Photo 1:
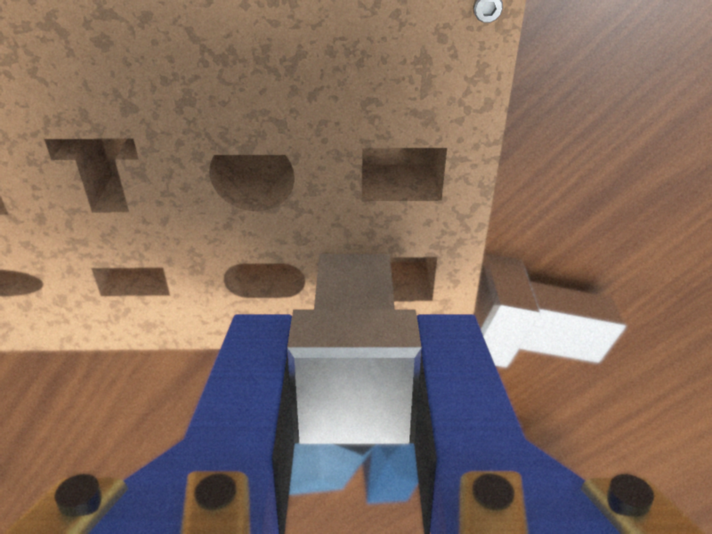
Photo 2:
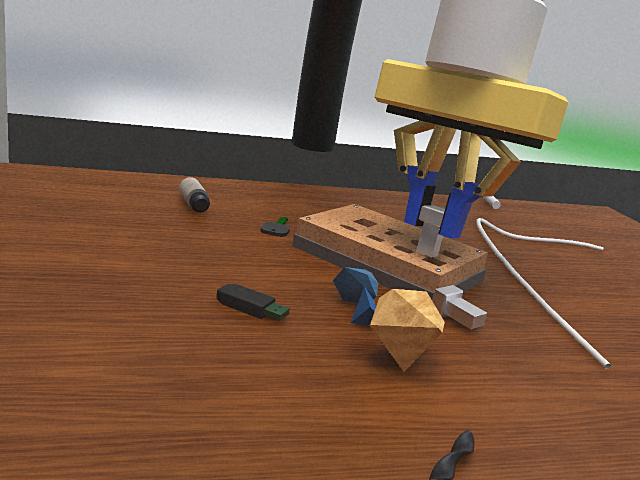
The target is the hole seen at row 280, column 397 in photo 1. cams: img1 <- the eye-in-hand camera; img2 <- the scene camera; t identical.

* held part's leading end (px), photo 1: (354,275)
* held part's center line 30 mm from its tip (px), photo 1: (354,378)
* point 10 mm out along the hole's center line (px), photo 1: (400,315)
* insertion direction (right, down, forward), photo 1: [-0.01, -0.63, 0.77]
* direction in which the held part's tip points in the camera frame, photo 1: [0.00, -0.51, 0.86]
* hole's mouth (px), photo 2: (434,261)
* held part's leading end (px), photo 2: (426,254)
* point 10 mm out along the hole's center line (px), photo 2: (437,248)
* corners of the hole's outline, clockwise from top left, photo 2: (421,259), (429,256), (447,263), (439,266)
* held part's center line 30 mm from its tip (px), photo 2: (437,215)
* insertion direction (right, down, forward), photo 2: [-0.14, 0.93, 0.35]
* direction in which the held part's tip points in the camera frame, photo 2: [-0.22, 0.95, 0.22]
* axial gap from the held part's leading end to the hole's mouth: 1.8 mm
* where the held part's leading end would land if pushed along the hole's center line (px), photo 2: (426,256)
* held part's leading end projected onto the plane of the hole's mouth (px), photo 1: (354,269)
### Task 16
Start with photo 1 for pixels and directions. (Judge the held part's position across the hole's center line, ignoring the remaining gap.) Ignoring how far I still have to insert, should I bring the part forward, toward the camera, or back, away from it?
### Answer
I should bring it back.
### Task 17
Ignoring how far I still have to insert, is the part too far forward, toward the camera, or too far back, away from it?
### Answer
It's too far forward.
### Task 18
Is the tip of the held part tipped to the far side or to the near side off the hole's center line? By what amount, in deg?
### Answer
far side, 9 degrees
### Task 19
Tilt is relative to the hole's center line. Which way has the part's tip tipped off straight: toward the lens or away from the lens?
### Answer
Away from the lens, by 9°.
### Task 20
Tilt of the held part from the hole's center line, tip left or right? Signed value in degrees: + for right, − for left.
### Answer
0
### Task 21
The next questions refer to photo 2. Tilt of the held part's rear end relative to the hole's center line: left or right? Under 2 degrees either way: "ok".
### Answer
right
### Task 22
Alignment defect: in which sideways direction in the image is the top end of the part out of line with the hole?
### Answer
Right
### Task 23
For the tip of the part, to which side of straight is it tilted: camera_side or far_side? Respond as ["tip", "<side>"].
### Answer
["tip", "camera_side"]
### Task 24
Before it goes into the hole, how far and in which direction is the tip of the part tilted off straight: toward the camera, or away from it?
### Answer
8° toward the camera
